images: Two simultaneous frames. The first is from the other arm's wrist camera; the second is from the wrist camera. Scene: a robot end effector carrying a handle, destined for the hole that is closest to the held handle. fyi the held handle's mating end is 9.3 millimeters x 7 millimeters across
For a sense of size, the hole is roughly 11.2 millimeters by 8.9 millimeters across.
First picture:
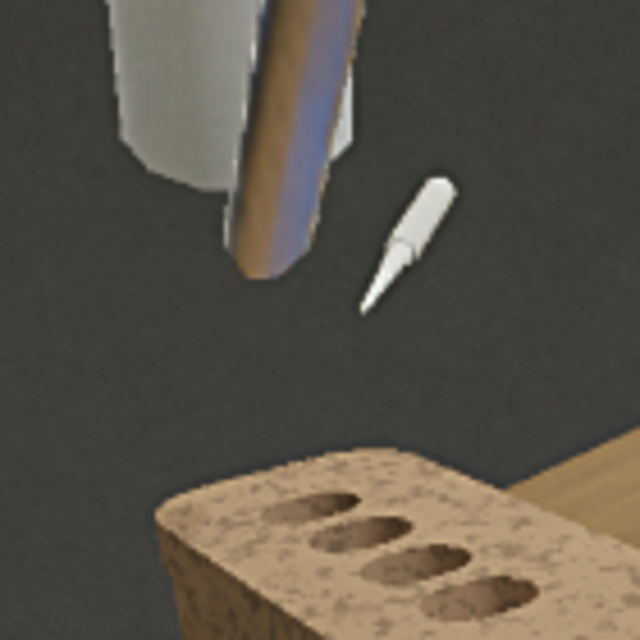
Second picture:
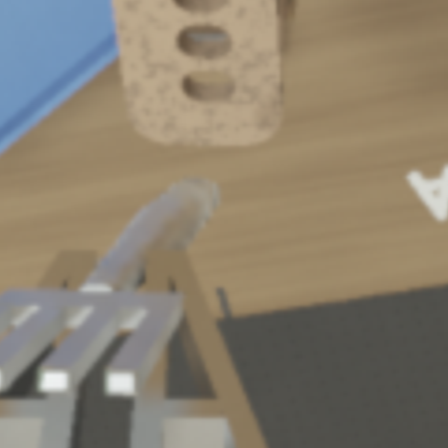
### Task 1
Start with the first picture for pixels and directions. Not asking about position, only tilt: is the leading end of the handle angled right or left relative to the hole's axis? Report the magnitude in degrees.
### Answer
left, 13 degrees

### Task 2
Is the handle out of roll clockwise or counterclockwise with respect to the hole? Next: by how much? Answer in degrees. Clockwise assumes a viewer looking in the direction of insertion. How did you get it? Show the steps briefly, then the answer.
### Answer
Across its leading end, its midline runs from (238, 267) to (287, 256)
Matched to the hole, that would run from (238, 268) to (286, 256)
So it's rolled about 1° clockwise
So: clockwise, 1 degree

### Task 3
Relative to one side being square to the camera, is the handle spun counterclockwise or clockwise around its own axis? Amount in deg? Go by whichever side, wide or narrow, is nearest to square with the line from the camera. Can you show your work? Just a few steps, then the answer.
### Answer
Across its leading end, its midline runs from (238, 267) to (287, 256)
Square to the camera, that would run from (236, 256) to (288, 267)
So it's rolled about 31° counterclockwise
So: counterclockwise, 31 degrees

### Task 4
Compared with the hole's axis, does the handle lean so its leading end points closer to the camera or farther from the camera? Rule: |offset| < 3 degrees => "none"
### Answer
farther

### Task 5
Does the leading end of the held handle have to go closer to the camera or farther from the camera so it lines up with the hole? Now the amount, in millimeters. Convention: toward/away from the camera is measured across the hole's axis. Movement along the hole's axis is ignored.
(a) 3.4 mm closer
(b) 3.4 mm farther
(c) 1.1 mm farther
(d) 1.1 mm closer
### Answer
a

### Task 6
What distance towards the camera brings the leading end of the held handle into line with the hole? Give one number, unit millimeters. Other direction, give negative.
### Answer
3.4
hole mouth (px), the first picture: (310, 507)
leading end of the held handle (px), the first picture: (262, 262)
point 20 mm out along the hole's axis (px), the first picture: (285, 325)
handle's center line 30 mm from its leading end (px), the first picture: (305, 37)
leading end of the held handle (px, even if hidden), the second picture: (196, 194)
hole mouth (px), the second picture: (208, 86)
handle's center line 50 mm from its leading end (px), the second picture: (169, 223)
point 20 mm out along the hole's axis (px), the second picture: (198, 157)
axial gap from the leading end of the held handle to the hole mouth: 26.2 mm
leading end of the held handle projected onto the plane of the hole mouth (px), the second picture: (209, 99)
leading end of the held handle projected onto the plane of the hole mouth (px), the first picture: (297, 499)

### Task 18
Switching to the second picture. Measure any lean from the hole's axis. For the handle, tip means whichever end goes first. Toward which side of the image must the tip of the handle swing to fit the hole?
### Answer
Left
